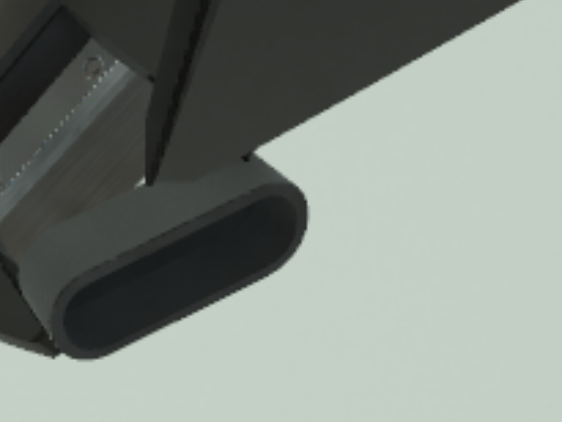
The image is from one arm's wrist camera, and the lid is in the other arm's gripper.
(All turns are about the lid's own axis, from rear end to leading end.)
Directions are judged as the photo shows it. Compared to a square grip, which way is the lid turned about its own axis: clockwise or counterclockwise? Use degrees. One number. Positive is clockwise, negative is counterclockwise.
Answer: +26.9
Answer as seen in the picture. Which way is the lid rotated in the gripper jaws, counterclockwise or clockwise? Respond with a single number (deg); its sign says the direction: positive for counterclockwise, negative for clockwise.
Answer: -26.9
